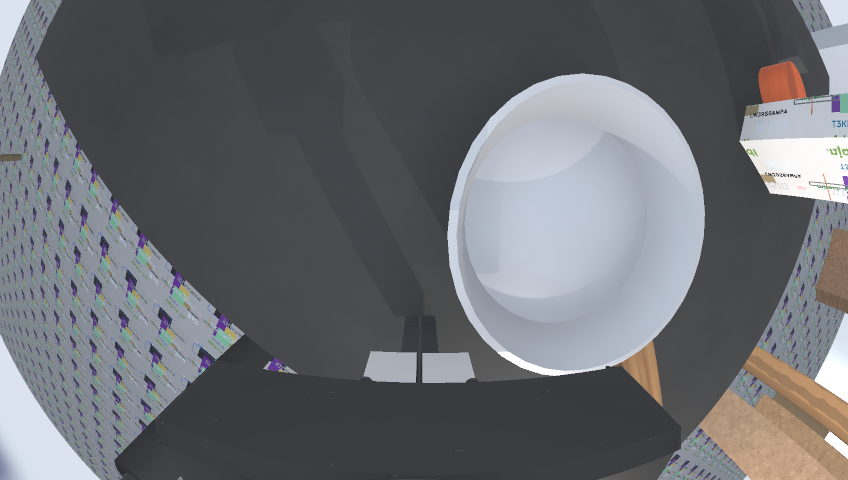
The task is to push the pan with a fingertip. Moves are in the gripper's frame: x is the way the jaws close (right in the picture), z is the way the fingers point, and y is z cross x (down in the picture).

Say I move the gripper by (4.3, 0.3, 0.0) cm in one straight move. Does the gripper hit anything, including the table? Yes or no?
Yes

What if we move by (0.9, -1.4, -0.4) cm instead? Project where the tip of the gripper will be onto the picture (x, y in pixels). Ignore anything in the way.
(437, 306)
